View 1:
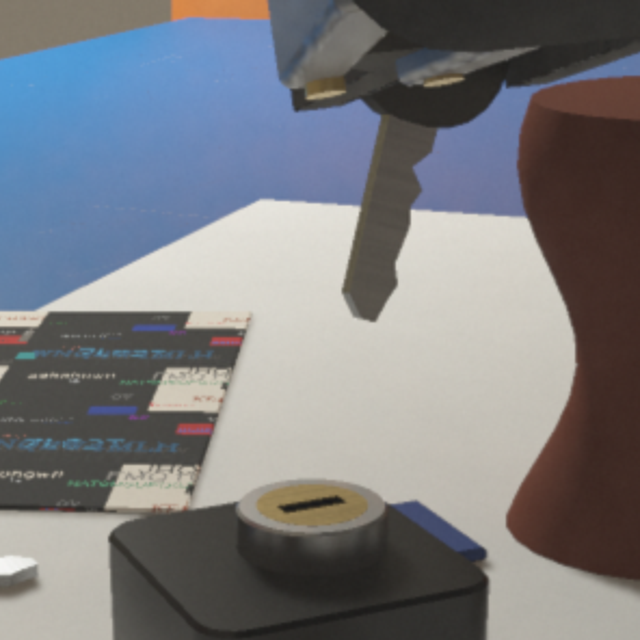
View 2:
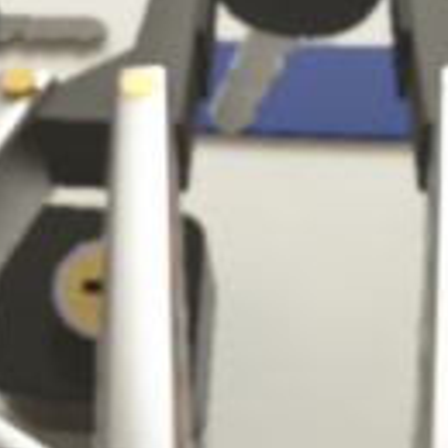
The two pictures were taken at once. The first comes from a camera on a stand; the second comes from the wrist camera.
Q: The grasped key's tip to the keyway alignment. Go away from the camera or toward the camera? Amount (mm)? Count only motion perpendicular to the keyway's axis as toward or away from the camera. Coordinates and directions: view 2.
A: Toward, 17.3 mm
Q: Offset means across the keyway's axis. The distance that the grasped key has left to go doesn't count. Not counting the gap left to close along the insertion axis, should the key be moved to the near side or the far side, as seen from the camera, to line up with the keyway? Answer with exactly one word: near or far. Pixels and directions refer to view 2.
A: near
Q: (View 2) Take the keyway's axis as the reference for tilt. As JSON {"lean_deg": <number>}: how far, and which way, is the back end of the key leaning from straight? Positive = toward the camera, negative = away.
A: {"lean_deg": -3.6}
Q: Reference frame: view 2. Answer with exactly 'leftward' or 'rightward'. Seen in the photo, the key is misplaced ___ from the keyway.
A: rightward
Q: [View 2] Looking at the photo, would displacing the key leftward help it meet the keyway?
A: Yes
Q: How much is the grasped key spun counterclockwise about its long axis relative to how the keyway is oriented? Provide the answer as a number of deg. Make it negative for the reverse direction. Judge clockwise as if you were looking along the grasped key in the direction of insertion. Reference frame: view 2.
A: 1.7
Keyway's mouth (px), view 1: (311, 504)
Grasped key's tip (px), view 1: (364, 320)
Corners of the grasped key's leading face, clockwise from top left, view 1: (353, 317), (361, 319), (376, 322), (367, 321)
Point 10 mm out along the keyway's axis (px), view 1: (312, 428)
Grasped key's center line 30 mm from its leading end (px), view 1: (414, 101)
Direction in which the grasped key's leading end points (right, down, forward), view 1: [-0.21, 0.97, 0.10]
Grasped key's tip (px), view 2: (227, 128)
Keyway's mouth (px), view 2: (106, 287)
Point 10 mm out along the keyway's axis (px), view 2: (96, 268)
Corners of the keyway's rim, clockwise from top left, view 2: (83, 278), (131, 282), (129, 297), (81, 293)
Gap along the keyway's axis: 14.6 mm
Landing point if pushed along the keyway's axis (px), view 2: (231, 165)
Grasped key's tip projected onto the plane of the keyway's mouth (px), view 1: (363, 421)
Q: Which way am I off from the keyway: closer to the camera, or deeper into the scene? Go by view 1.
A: Deeper into the scene.
